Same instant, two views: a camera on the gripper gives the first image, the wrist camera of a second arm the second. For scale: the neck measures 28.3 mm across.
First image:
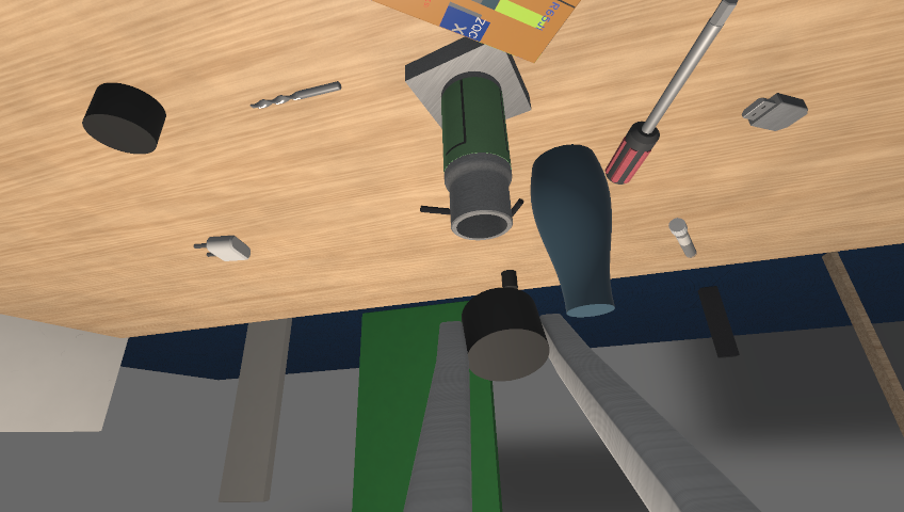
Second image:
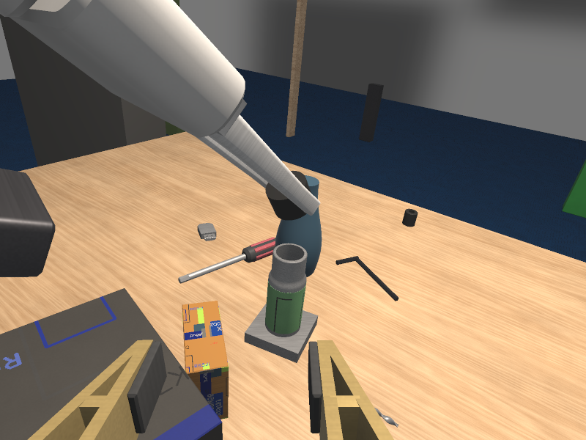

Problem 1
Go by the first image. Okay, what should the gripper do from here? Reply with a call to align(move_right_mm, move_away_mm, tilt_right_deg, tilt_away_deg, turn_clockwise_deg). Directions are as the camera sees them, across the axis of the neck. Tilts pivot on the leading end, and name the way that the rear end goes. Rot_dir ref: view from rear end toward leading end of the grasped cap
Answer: align(-4.1, -3.8, -5, 27, 0)
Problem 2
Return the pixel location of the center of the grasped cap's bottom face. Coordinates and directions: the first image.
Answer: (498, 314)
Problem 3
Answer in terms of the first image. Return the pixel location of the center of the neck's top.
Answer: (481, 227)
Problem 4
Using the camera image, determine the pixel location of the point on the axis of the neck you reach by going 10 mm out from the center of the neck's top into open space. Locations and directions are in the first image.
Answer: (483, 246)
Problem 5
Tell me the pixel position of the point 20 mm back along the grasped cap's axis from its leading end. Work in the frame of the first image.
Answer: (507, 352)
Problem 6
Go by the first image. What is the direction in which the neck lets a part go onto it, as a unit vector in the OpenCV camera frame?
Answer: [-0.04, -0.91, 0.41]
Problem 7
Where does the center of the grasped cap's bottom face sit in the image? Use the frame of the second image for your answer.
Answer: (294, 205)
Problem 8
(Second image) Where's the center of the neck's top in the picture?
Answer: (290, 252)
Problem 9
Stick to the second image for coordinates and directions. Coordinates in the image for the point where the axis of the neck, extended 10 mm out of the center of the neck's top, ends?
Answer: (291, 242)
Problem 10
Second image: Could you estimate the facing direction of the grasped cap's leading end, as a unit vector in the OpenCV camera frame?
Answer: [0.29, 0.67, 0.68]
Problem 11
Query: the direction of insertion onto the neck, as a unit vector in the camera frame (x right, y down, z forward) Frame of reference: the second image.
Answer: [-0.09, 0.87, 0.49]
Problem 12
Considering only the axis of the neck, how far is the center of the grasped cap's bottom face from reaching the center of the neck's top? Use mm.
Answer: 40 mm
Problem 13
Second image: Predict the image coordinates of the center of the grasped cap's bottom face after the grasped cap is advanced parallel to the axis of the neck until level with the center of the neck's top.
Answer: (289, 248)
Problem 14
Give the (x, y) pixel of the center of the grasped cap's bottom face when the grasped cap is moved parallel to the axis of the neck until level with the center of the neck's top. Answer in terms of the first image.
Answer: (491, 230)
